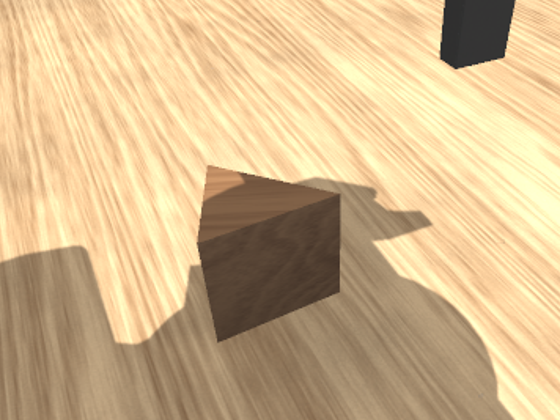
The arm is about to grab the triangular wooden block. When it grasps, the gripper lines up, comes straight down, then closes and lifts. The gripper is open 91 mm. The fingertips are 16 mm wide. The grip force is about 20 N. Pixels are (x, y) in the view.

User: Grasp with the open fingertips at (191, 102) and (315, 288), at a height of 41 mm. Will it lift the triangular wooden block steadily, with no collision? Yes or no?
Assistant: No
